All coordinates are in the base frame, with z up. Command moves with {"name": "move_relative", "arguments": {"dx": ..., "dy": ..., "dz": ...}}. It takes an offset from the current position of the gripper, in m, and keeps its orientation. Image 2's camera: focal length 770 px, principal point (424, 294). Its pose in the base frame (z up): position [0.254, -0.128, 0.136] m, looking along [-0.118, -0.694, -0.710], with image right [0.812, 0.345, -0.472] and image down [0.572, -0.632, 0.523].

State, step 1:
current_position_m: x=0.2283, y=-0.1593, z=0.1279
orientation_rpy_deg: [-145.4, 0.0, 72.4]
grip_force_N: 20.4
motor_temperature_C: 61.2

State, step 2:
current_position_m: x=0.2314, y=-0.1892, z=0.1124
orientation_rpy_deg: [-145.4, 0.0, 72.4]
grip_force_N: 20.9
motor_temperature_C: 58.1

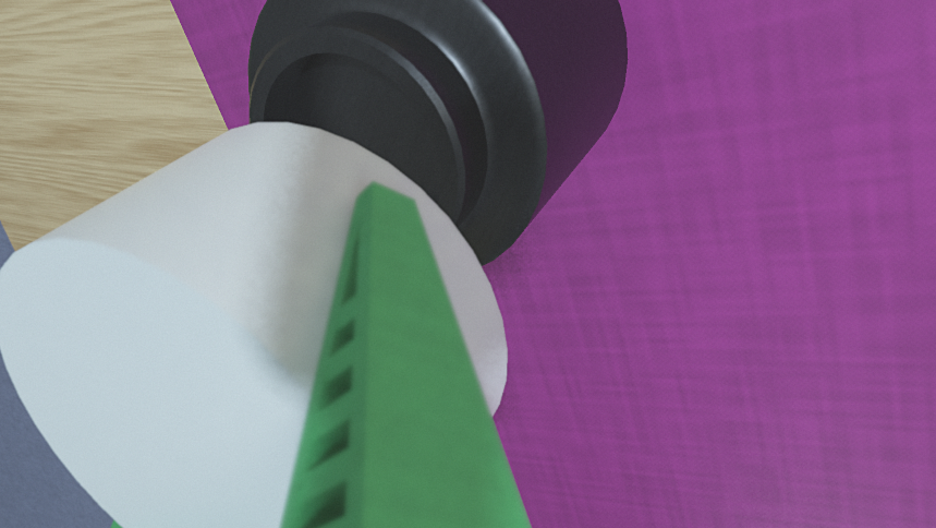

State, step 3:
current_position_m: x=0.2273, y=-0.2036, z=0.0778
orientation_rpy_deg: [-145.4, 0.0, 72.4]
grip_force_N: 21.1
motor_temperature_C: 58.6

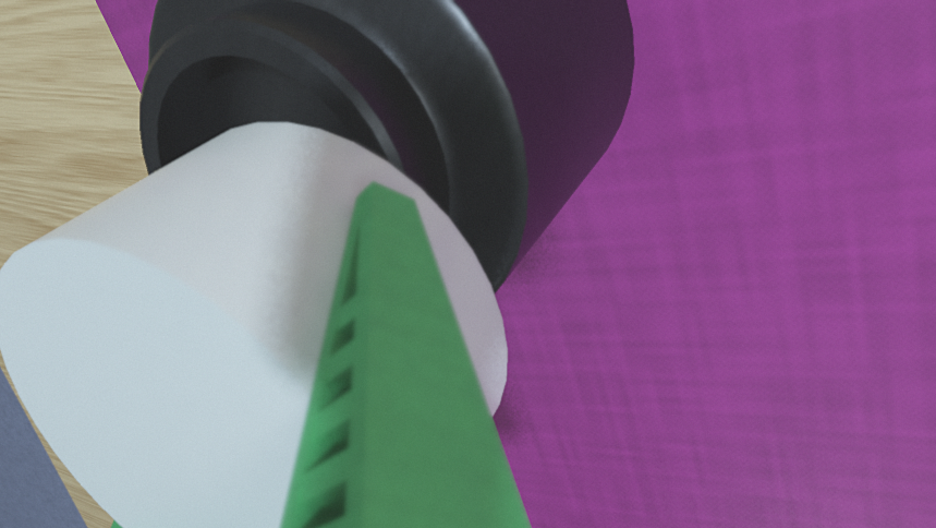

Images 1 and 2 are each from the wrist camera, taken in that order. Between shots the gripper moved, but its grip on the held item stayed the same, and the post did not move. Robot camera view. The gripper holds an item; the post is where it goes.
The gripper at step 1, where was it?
x=0.2283, y=-0.1593, z=0.1279
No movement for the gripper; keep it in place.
{"name": "move_relative", "arguments": {"dx": 0.0000, "dy": 0.0000, "dz": 0.0000}}
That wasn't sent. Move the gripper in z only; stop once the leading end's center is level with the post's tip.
{"name": "move_relative", "arguments": {"dx": 0.0000, "dy": 0.0000, "dz": -0.0064}}
